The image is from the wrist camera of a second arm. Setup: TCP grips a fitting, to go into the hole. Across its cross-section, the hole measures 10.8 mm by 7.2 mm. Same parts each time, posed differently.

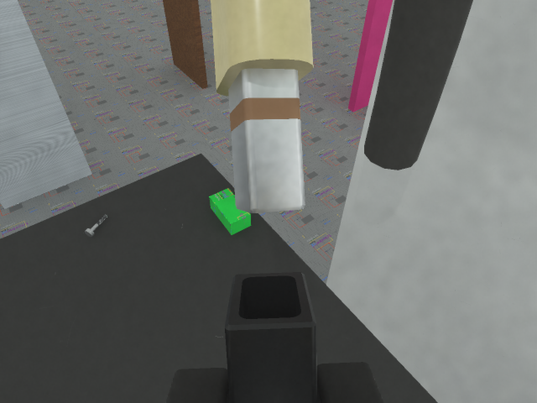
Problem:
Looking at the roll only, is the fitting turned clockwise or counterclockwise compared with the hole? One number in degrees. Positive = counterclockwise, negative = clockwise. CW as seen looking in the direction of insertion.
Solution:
15

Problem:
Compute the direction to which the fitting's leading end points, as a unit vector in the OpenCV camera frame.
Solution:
[0.06, 1.00, 0.04]

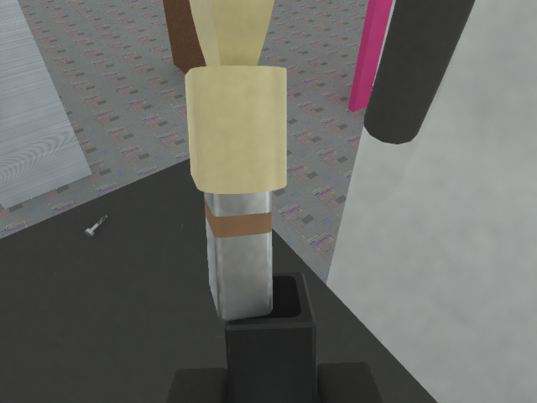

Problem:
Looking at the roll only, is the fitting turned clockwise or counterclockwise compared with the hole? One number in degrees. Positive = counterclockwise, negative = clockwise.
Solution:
14

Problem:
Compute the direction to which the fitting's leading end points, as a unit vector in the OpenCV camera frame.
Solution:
[0.01, 0.97, 0.23]

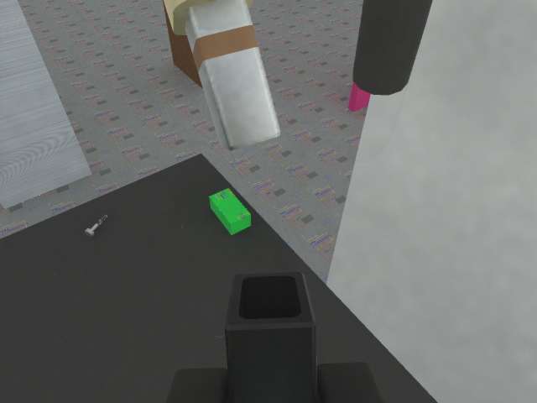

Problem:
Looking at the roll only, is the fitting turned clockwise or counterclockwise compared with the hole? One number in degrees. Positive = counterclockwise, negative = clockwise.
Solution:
13

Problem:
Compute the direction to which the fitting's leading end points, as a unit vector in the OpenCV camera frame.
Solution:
[0.26, 0.94, 0.23]

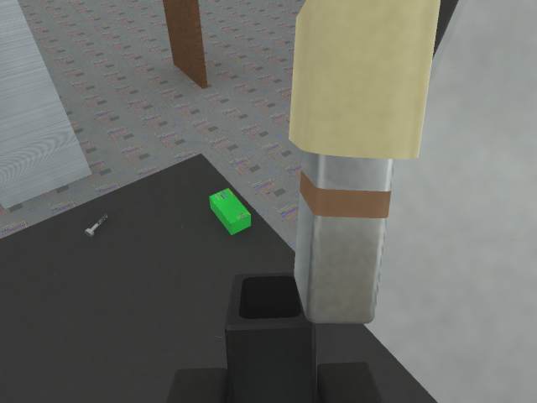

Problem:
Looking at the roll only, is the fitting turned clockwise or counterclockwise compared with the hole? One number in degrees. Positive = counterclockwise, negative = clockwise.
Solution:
2

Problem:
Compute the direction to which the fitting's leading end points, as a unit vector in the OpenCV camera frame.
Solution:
[-0.05, 0.97, 0.23]

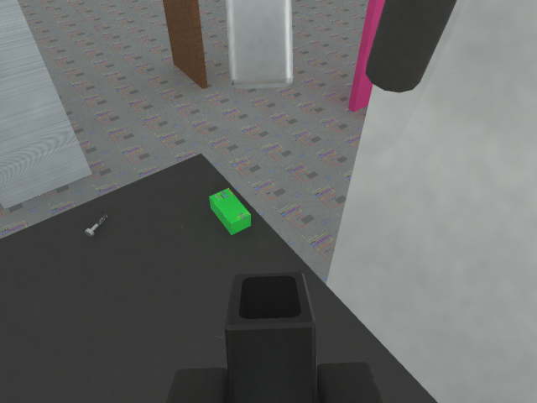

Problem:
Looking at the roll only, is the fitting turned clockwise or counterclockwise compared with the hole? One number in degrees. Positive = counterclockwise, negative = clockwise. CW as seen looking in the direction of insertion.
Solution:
0

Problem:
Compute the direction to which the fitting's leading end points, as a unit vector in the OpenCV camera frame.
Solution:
[0.03, 0.97, 0.23]

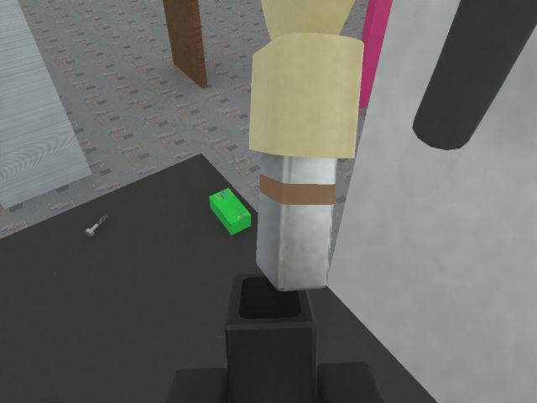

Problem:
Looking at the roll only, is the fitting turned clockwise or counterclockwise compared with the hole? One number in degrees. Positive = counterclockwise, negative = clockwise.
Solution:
16

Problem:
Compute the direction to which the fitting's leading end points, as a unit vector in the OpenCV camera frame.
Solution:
[-0.05, 0.99, 0.16]

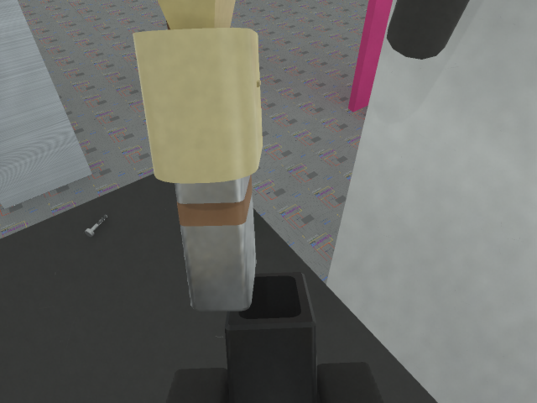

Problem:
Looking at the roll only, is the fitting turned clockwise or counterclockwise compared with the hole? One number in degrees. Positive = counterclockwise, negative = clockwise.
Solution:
-3

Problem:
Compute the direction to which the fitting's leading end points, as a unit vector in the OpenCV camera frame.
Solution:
[0.04, 0.93, 0.35]

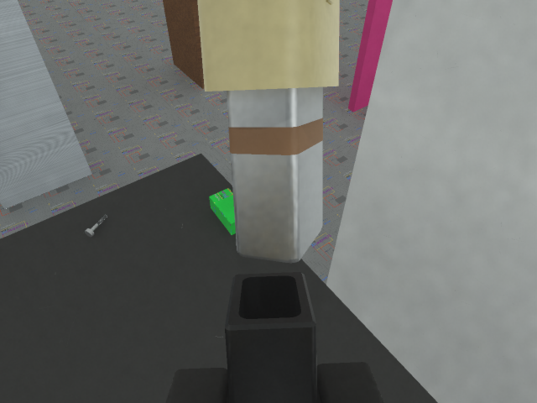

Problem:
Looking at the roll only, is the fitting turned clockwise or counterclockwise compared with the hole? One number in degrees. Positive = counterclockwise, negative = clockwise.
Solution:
-22

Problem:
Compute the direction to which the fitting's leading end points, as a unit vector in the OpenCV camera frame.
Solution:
[0.04, 0.96, 0.27]
